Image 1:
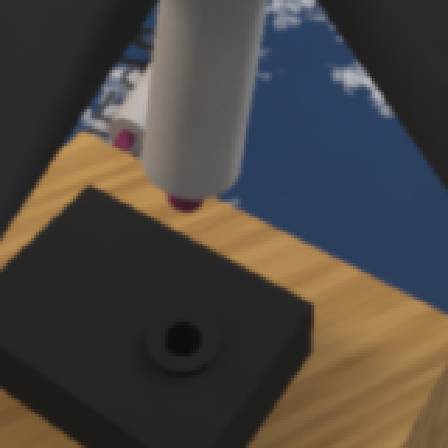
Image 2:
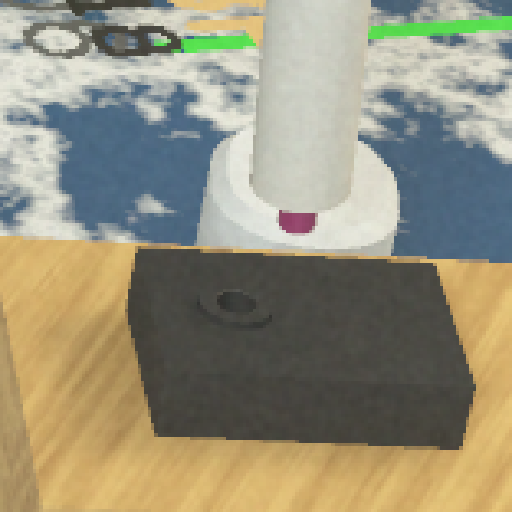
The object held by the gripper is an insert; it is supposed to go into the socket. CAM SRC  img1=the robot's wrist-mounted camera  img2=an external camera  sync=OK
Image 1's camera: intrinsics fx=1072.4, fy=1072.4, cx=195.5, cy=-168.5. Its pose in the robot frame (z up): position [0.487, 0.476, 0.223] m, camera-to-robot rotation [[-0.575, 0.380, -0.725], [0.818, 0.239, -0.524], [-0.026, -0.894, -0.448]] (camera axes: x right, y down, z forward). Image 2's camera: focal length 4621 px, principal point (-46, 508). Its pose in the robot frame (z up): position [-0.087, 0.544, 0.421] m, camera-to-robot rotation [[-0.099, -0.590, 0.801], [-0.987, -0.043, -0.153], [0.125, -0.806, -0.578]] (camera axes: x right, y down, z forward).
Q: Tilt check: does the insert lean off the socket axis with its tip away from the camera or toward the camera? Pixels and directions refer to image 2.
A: Away
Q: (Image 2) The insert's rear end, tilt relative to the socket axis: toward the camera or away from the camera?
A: Toward
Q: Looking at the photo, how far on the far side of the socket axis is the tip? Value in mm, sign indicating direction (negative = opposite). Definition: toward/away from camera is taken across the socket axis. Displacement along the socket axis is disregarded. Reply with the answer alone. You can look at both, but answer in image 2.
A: -6
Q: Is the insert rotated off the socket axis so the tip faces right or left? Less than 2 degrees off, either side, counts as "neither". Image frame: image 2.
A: Right
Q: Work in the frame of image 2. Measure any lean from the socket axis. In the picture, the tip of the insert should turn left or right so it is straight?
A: left
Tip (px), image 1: (185, 199)
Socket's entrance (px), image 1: (182, 338)
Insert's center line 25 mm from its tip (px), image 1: (206, 49)
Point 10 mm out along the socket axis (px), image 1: (180, 285)
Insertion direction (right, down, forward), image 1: [0.03, 0.89, 0.45]
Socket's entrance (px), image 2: (236, 301)
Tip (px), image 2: (296, 223)
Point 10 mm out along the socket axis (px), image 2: (249, 237)
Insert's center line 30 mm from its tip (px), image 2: (315, 30)
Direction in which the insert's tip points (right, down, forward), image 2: [-0.03, 0.75, 0.66]
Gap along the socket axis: 17 mm
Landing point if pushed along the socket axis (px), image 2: (275, 333)
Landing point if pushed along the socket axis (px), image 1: (189, 288)
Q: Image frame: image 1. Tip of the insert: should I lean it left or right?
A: Right.
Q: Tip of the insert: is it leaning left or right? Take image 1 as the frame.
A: Left.
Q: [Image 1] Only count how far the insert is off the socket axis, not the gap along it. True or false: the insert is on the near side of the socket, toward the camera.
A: False
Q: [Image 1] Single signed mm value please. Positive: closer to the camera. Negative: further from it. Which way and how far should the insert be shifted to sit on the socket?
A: 8
